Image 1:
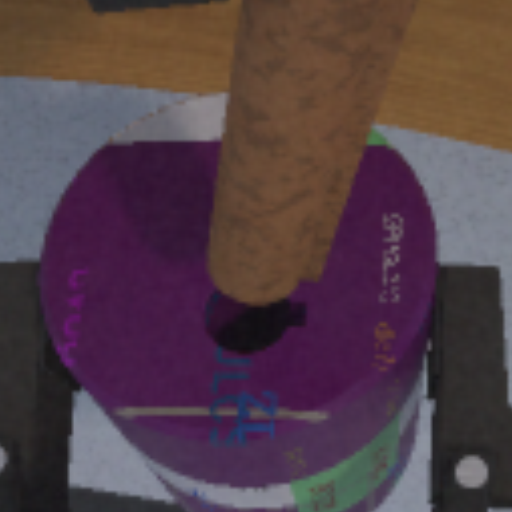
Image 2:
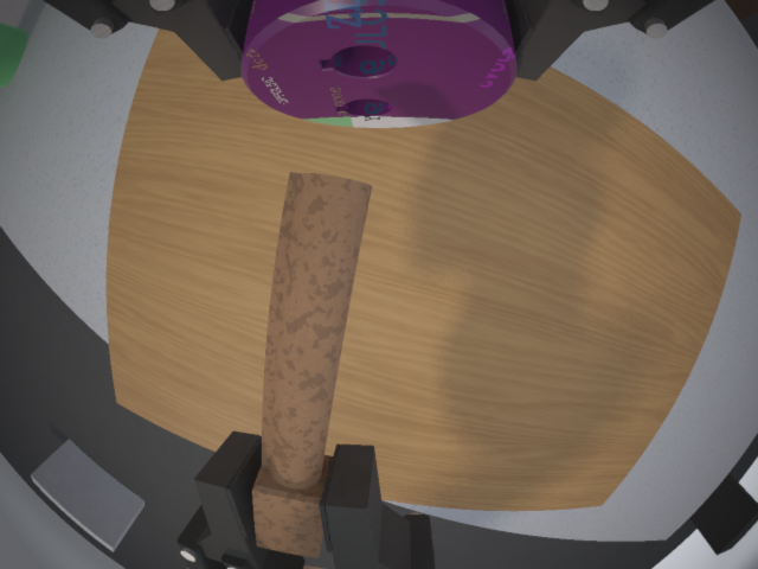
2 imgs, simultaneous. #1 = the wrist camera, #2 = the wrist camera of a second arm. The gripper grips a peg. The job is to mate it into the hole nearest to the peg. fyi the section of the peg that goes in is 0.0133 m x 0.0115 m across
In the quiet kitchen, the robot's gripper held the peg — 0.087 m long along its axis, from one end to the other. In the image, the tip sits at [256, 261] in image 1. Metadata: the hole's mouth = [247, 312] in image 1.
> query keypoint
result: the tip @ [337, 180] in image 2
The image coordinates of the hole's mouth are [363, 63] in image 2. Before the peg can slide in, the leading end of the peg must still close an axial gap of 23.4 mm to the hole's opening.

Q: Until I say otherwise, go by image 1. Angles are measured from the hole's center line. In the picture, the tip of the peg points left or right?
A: left

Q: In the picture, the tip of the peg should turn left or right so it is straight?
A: right

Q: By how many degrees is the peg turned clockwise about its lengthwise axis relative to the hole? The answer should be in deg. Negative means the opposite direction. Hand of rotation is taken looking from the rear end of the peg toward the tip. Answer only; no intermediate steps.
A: 3

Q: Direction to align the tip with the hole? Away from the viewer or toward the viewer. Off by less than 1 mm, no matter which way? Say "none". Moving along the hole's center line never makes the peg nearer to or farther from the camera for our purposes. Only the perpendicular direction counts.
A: Away

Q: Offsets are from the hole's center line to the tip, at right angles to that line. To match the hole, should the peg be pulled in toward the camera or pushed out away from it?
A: Pushed out
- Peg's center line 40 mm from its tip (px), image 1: [302, 49]
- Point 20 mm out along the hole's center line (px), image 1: [228, 250]
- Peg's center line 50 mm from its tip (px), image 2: [298, 437]
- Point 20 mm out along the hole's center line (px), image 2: [362, 163]
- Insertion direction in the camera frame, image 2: [0.00, -0.99, -0.14]
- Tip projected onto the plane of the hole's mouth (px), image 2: [340, 56]
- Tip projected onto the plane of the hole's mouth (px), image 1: [274, 332]

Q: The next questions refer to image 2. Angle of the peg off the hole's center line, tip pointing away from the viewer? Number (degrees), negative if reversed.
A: -5

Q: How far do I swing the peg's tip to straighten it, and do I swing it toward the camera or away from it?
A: 5°, away from the camera

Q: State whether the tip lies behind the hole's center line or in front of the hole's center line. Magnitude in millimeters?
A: In front, 3 mm

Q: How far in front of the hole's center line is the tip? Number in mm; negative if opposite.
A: 3
